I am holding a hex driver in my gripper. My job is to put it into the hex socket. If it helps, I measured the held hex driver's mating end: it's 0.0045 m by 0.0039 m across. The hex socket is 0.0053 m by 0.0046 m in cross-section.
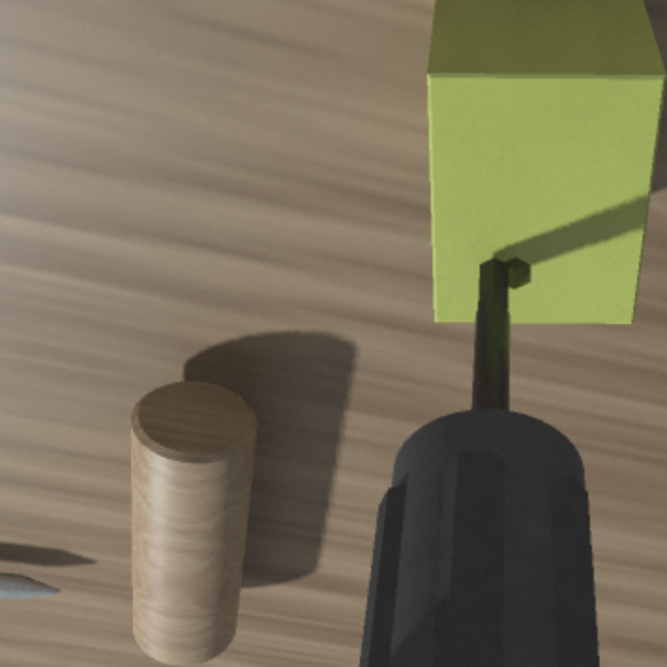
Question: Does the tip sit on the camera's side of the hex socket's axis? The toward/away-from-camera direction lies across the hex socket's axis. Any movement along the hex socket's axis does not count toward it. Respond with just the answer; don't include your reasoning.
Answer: yes

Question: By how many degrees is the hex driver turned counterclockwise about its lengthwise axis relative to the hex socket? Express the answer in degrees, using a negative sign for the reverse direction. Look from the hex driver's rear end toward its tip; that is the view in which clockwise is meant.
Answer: 0.0

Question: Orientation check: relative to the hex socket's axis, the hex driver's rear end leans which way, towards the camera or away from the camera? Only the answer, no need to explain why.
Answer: away

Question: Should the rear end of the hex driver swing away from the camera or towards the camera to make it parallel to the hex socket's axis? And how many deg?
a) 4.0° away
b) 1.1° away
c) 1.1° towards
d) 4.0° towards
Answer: d

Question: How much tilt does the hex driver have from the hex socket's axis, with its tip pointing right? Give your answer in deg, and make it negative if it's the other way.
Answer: 1.2
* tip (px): (494, 269)
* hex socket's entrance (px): (514, 273)
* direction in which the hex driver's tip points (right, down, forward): [0.03, -0.74, 0.68]
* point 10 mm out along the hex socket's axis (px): (516, 315)
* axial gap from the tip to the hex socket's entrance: 1.2 mm
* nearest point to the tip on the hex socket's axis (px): (515, 278)
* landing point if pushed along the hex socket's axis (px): (494, 265)
